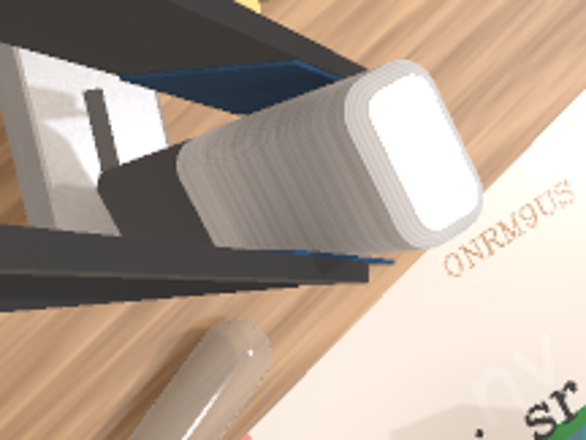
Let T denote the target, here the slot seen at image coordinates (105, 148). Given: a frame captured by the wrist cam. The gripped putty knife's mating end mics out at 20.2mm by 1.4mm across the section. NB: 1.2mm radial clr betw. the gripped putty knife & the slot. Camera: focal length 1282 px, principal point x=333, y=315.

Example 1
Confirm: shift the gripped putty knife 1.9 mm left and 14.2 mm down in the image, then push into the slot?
No. That move goes the wrong way. Swing the gripped putty knife's tail end 6 degrees left, pivoting on its tip. Roll it 16 degrees clockwise, as seen from its tail end. Move the gripped putty knife 1.9 mm left and 14.2 mm up in the image. Then slide it straight in.

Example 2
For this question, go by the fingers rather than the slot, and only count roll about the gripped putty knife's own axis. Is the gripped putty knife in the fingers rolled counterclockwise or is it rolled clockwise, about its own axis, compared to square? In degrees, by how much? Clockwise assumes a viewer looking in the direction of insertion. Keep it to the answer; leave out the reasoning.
Counterclockwise, 30 degrees

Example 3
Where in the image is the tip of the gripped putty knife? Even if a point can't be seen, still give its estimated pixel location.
x=116, y=222

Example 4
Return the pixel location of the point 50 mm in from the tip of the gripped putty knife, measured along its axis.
x=207, y=202

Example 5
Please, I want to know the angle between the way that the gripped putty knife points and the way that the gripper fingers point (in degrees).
50 degrees

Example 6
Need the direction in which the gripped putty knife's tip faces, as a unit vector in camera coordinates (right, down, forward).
[-0.44, 0.00, 0.90]

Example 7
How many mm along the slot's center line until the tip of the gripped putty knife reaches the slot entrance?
Hard to tell when looking along the axis: probably 0 to 9 mm. A side view would help.

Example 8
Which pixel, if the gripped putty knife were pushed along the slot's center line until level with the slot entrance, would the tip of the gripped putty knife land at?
x=116, y=222

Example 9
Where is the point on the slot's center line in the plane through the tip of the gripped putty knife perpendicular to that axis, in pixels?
x=106, y=147
